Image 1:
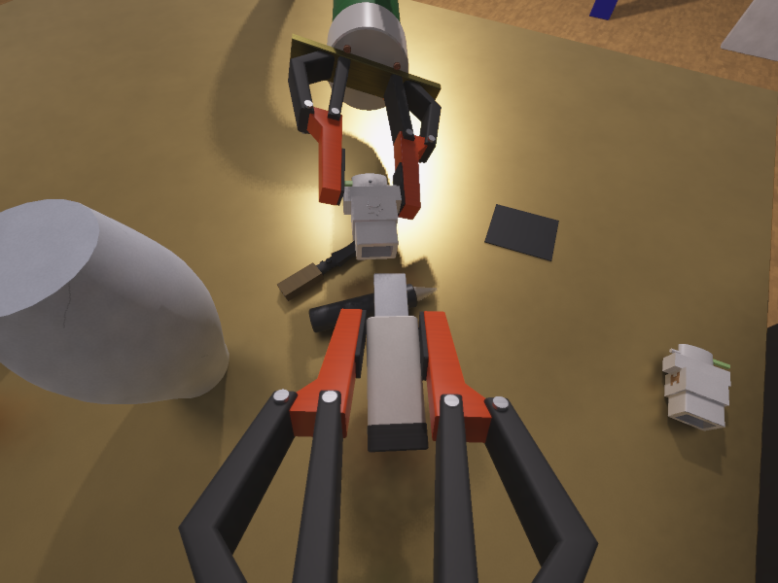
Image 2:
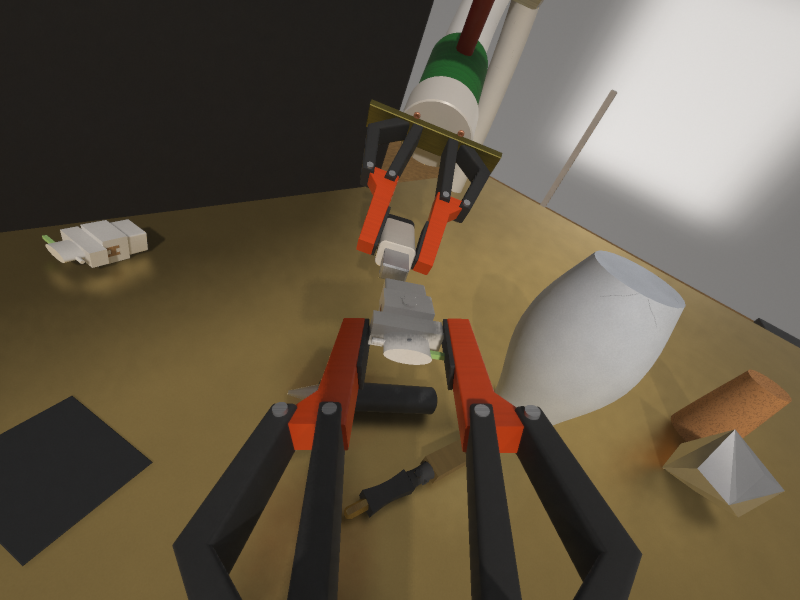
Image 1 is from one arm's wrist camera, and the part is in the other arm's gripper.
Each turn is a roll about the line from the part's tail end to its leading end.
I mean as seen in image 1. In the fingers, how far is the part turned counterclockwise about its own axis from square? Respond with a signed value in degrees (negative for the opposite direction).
14
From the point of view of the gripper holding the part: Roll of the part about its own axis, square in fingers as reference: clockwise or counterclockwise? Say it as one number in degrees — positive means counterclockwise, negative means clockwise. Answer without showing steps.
-14
